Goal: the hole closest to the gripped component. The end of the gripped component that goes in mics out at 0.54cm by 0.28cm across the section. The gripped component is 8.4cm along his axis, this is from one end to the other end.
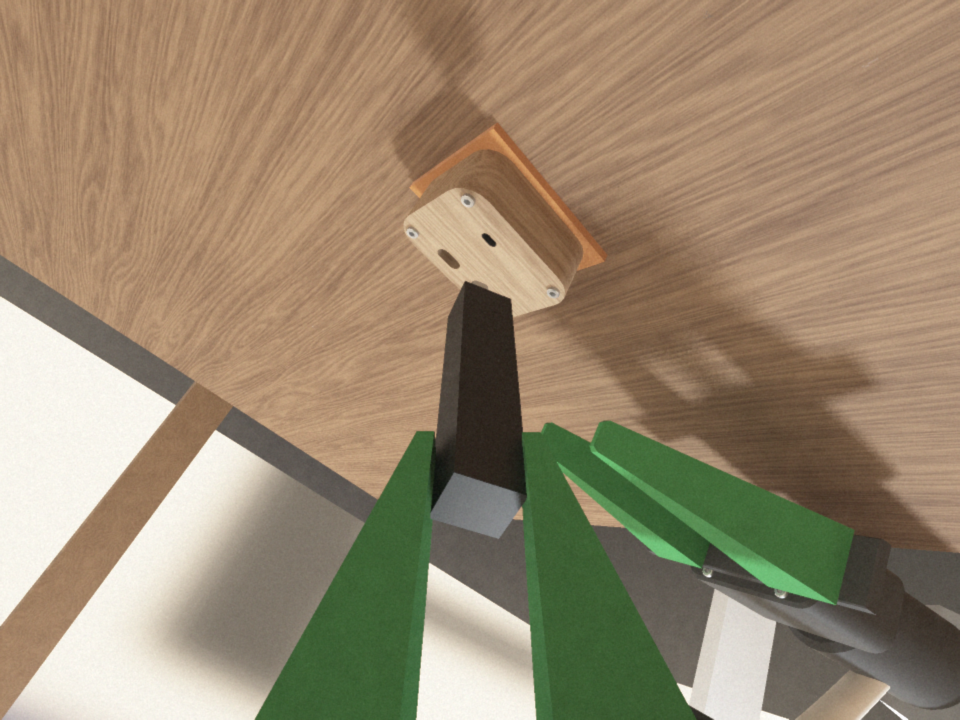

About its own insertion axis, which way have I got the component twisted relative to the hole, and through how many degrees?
Counterclockwise, through 25 degrees.
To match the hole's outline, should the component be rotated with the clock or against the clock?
with
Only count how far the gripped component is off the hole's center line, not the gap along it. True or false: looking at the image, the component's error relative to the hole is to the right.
True
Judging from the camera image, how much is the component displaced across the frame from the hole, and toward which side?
4.4 mm toward the right
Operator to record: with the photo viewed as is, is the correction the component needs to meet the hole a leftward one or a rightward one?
Leftward
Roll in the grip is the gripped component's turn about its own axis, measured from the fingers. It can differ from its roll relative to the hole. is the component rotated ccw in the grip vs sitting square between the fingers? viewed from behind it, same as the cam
no
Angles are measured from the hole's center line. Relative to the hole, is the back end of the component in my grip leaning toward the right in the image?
Yes
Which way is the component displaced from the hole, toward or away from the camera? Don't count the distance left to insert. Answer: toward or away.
toward
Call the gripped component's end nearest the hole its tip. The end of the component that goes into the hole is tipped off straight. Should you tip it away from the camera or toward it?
toward
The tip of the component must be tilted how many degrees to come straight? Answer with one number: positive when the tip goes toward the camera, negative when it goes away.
+32°
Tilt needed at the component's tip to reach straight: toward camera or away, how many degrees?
Toward, 32°
